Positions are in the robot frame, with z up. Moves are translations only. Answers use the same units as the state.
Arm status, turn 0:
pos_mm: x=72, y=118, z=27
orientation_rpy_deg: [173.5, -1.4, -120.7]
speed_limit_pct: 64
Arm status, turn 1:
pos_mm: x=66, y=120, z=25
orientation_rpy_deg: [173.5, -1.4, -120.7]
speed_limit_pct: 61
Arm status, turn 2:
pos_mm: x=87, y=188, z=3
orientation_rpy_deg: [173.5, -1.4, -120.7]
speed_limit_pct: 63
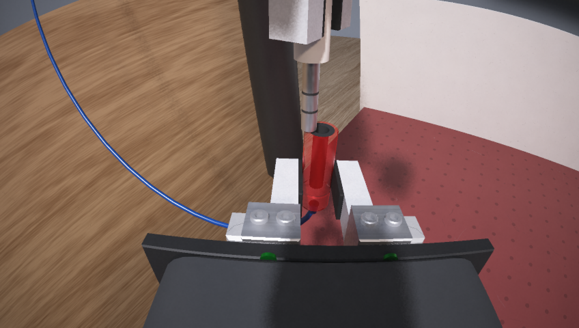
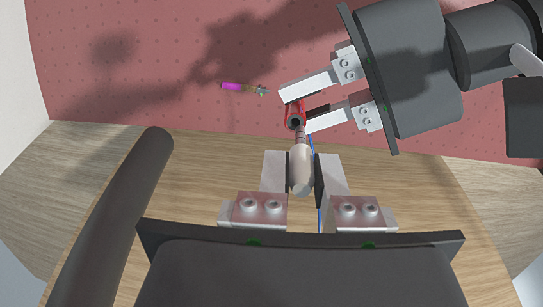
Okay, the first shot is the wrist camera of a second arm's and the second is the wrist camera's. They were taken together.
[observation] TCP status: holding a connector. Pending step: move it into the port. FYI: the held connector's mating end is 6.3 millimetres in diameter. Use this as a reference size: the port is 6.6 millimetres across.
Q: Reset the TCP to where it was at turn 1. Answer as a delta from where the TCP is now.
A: x=-21, y=-68, z=22
